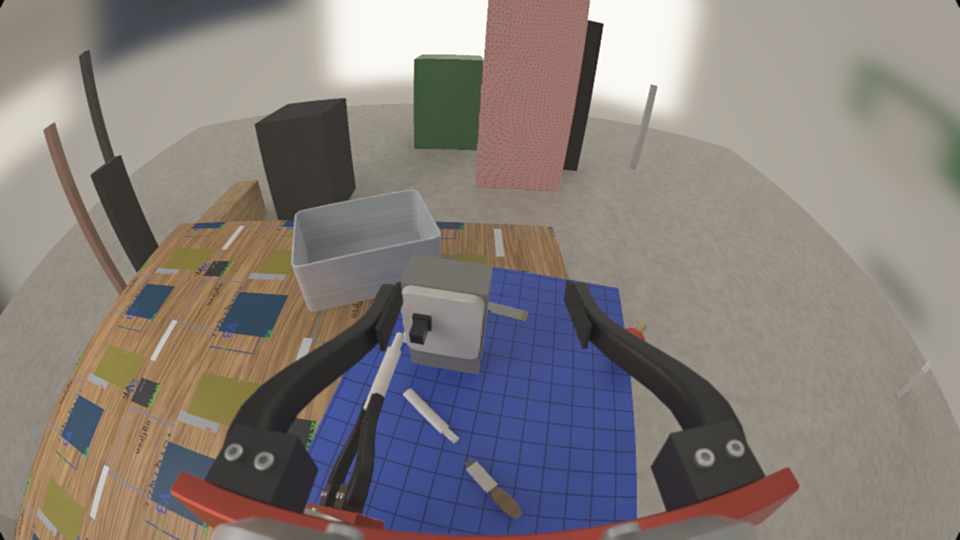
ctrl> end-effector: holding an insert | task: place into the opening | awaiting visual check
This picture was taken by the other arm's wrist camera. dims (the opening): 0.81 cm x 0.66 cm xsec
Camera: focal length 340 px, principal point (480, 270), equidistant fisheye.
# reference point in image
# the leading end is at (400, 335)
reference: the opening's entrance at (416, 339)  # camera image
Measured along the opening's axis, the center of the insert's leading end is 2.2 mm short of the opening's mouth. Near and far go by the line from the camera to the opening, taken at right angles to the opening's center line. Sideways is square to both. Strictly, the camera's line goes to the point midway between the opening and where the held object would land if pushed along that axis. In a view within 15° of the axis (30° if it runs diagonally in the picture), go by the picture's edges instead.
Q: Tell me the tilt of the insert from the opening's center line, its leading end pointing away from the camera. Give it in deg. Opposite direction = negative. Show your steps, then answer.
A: Leading end at (400, 335)
50 mm back along its center line: (380, 384)
If it were straight, that would be at (381, 386)
The difference has a component of 1.2 px toward the camera
At about 0.57 px/mm, that's 1.2 / 0.57 = 2.1 mm
Its rear end leans asin(2.1 / 50) = 2° that way, so its leading end points away from the camera
Answer: +2
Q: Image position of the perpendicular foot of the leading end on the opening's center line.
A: (415, 341)
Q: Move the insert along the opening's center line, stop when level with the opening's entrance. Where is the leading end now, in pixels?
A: (401, 333)
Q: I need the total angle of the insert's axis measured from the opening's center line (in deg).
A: 3°
